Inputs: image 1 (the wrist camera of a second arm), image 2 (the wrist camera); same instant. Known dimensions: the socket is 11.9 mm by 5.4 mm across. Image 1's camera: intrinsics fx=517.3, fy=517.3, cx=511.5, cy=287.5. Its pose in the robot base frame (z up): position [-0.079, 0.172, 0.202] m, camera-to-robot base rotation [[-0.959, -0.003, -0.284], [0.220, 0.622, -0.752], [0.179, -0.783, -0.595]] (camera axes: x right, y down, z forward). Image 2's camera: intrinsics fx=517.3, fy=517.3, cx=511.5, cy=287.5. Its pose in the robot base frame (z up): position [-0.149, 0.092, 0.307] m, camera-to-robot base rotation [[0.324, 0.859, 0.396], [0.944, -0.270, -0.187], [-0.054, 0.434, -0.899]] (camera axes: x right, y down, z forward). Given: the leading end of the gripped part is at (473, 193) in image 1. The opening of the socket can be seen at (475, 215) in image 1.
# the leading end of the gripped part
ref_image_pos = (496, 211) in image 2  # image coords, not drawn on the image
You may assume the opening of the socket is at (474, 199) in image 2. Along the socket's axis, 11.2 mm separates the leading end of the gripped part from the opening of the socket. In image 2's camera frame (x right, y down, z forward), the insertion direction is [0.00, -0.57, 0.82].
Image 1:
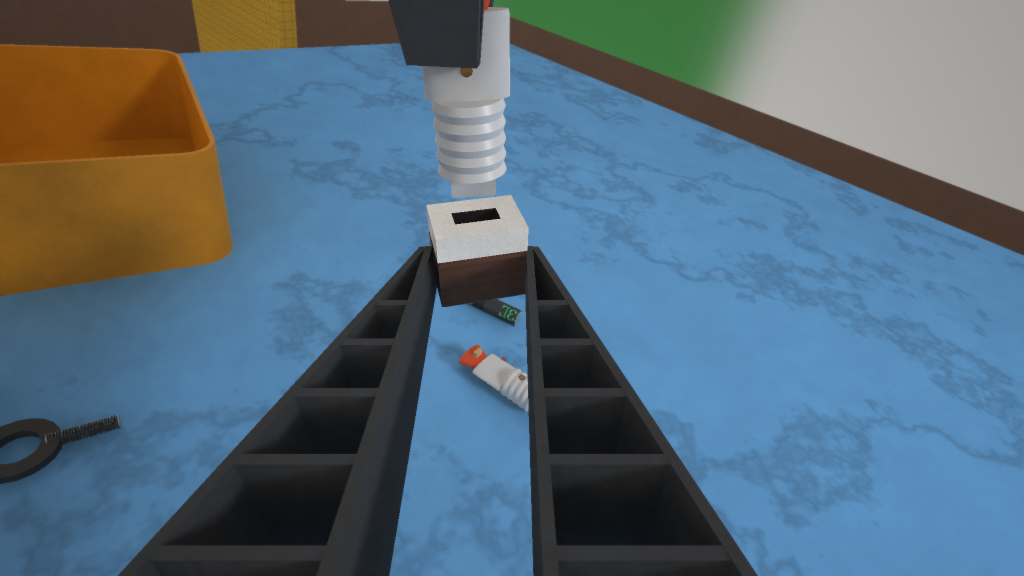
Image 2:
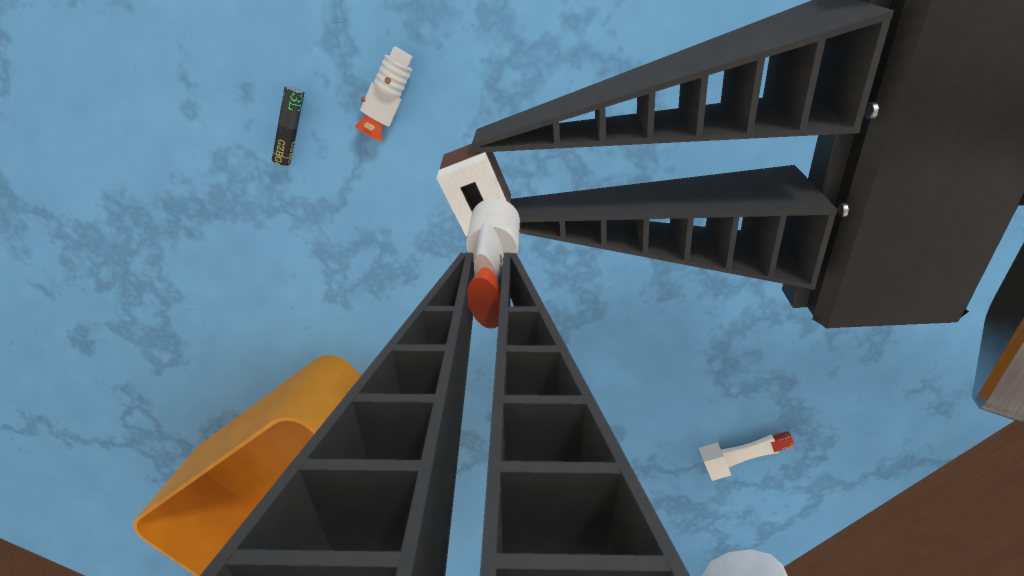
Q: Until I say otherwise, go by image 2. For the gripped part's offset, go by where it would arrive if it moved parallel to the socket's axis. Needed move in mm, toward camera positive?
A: -2 mm
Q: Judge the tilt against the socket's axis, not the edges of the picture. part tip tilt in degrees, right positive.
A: 2
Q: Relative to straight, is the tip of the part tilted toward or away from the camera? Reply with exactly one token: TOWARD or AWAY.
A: TOWARD
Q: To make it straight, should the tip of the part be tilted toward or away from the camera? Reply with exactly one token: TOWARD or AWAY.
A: AWAY
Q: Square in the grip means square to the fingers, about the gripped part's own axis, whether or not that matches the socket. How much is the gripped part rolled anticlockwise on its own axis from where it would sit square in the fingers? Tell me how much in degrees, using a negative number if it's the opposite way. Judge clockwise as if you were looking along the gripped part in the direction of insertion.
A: 11
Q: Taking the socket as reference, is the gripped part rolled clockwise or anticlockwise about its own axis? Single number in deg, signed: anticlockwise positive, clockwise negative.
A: -10
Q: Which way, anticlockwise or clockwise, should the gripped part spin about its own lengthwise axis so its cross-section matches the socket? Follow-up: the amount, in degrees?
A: 10 degrees anticlockwise
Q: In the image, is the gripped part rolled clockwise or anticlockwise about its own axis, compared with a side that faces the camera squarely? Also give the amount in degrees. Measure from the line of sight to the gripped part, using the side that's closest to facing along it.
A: 19 degrees anticlockwise
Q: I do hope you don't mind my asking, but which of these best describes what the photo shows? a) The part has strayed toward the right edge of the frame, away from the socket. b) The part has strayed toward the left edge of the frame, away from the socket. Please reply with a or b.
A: a
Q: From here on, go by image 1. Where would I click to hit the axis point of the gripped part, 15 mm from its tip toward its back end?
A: (470, 132)
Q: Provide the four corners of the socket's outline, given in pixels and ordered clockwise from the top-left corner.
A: (452, 213), (495, 208), (500, 218), (455, 224)
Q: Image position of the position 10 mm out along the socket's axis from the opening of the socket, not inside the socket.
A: (474, 182)
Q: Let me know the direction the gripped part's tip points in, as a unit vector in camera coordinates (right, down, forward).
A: [0.01, 0.80, 0.61]
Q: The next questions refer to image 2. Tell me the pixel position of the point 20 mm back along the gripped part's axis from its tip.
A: (492, 243)
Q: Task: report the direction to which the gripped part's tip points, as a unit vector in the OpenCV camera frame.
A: [0.03, -0.60, 0.80]
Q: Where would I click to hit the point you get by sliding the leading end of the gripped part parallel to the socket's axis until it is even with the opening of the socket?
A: (497, 196)
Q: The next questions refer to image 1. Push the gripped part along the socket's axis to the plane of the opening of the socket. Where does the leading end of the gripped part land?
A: (475, 232)
